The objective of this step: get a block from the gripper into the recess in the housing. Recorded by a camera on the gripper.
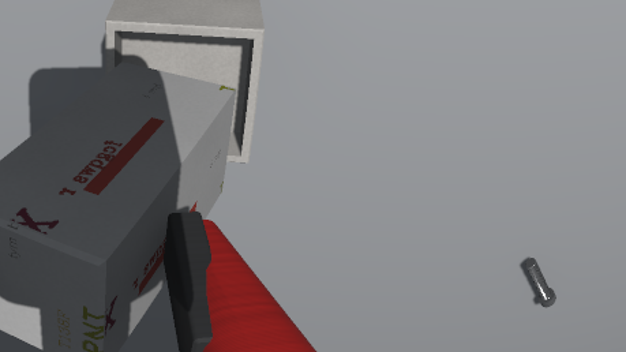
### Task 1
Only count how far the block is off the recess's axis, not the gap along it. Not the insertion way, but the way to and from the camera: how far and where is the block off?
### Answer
4 mm too far from the camera
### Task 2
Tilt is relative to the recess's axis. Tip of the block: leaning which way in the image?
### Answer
Right
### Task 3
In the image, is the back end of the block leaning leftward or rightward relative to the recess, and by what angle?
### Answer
Leftward, 18°
